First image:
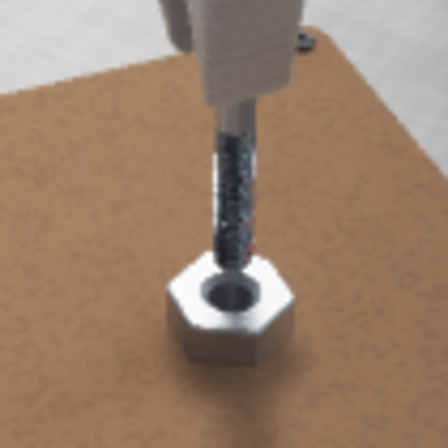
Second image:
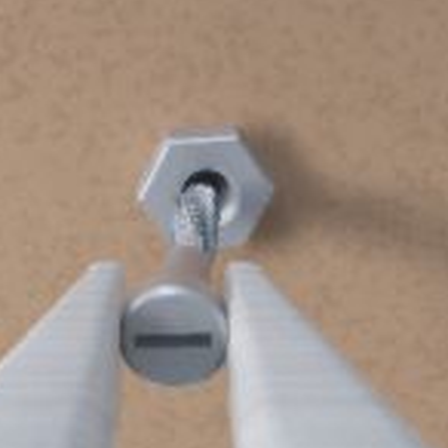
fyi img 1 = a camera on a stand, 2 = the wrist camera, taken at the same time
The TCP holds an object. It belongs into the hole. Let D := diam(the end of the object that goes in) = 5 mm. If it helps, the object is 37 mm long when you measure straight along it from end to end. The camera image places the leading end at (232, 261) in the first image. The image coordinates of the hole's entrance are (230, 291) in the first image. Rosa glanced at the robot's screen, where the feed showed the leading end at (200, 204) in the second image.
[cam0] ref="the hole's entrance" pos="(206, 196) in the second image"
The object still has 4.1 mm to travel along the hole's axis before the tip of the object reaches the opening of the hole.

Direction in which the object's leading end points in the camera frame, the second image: [0.08, -0.28, 0.96]
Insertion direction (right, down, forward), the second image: [0.00, -0.30, 0.96]
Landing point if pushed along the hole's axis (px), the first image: (231, 286)
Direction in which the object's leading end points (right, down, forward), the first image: [-0.01, 0.87, 0.49]
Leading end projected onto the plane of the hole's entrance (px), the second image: (199, 192)
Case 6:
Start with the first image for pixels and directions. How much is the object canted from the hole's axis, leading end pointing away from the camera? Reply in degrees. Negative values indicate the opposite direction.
-5
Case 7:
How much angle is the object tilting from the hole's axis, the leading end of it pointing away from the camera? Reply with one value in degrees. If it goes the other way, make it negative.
-5
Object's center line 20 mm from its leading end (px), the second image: (187, 268)
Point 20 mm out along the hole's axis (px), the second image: (211, 260)
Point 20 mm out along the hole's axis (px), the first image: (235, 163)
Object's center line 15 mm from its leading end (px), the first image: (234, 158)
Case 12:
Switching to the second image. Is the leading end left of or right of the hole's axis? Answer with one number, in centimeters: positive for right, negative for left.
-0.1
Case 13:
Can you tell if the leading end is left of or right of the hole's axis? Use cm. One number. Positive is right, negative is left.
-0.1
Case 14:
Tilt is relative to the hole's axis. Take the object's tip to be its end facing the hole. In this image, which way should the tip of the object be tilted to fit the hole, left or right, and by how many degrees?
Left, 5 degrees
